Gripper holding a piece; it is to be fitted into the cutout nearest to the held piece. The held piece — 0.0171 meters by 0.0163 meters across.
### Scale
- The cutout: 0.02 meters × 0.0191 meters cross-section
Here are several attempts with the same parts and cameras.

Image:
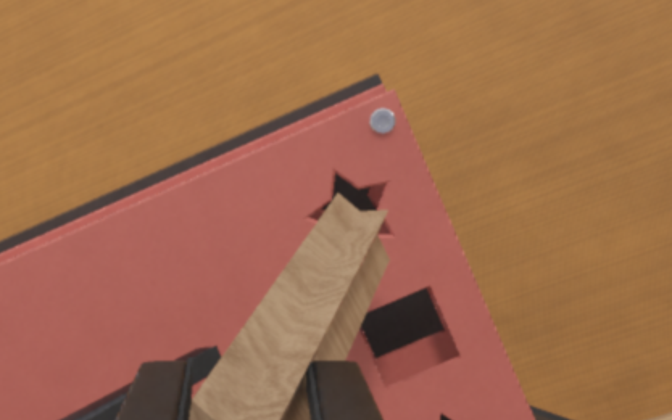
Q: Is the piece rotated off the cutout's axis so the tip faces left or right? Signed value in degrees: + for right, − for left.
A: 16.3
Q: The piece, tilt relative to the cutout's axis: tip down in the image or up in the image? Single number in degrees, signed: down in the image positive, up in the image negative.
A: -8.0
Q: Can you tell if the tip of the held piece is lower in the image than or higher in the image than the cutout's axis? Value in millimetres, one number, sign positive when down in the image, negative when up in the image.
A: -2.0
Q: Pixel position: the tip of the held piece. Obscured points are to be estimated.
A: (353, 233)
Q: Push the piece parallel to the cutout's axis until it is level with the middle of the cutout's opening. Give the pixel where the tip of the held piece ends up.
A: (340, 205)
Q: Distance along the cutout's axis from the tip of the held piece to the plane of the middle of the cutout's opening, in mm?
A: Unclear from nearly end-on: roughly 20 to 44 mm. A side view would settle it.

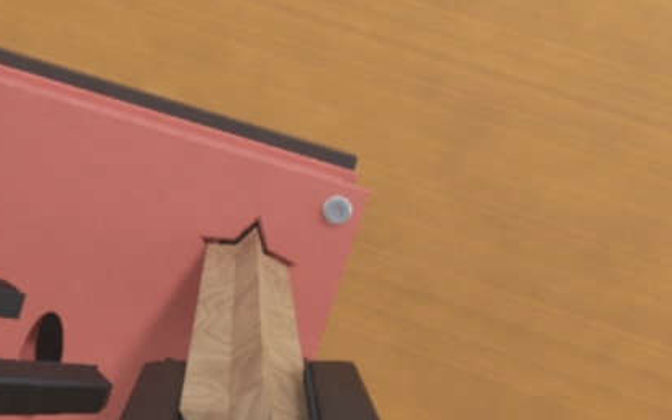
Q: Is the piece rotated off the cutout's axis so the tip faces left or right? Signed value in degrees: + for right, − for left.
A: -0.1
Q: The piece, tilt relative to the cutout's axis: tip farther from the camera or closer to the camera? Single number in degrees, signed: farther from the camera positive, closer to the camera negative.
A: 0.6
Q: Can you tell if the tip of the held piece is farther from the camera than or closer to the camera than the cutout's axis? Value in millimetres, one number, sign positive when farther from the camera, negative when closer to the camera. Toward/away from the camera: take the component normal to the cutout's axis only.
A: -0.1
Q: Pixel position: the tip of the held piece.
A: (243, 267)
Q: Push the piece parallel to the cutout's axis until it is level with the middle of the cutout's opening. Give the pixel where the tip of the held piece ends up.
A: (243, 266)
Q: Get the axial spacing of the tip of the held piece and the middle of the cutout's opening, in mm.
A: 0.5 mm

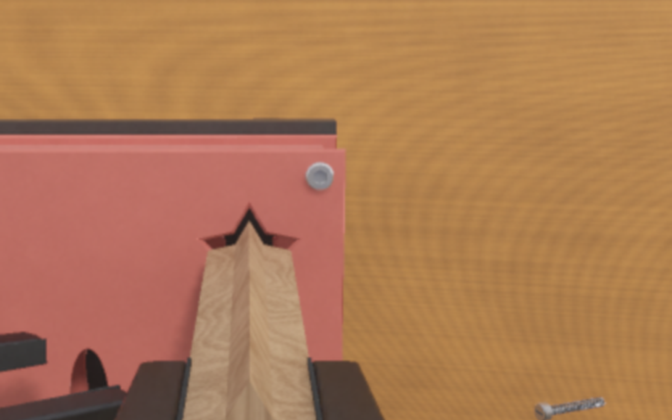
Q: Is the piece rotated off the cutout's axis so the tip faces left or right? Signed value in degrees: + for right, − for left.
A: 0.0
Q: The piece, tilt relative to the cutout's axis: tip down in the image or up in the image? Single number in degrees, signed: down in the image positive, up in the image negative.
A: 0.0
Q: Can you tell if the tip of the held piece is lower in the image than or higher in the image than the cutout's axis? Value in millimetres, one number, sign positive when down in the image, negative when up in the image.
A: 0.0
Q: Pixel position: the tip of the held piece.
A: (249, 263)
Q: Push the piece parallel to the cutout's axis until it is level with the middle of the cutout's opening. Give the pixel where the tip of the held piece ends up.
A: (249, 255)
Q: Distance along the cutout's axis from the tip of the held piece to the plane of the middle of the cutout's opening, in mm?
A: Unclear from nearly end-on: roughly 0 to 18 mm. A side view would settle it.

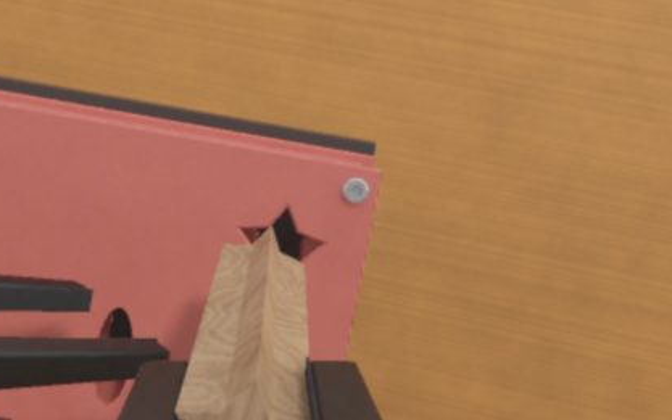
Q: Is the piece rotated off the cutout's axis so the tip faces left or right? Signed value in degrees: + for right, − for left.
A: 0.0
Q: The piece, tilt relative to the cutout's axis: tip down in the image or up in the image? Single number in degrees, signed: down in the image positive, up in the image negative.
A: 0.0
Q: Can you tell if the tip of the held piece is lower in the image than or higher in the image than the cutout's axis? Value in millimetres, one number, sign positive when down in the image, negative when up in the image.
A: -3.4
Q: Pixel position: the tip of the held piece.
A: (260, 266)
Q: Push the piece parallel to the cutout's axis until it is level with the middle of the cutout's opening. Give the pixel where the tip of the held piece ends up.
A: (264, 235)
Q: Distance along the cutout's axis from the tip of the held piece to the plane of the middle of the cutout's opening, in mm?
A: Unclear from nearly end-on: roughly 16 to 40 mm. A side view would settle it.

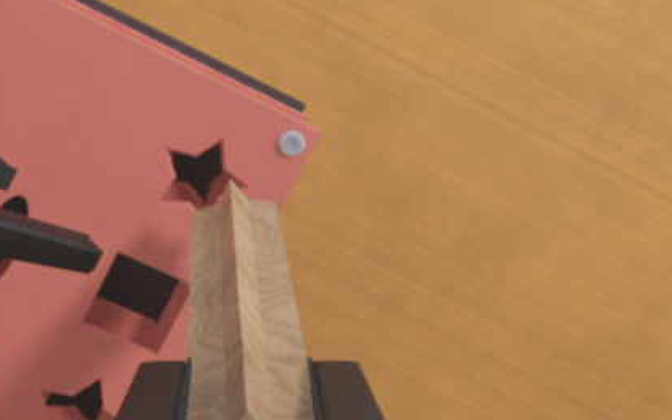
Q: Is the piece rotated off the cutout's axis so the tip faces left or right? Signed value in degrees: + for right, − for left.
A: 2.8
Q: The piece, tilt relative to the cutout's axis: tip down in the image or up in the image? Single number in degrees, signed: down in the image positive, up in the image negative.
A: -6.0
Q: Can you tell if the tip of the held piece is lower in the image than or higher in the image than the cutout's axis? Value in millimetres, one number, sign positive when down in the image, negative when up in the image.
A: 1.6
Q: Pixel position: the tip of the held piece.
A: (235, 219)
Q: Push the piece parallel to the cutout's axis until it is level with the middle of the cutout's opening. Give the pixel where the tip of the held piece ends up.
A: (226, 187)
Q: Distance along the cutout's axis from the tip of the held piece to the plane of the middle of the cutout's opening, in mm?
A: Unclear from nearly end-on: roughly 17 to 40 mm. A side view would settle it.
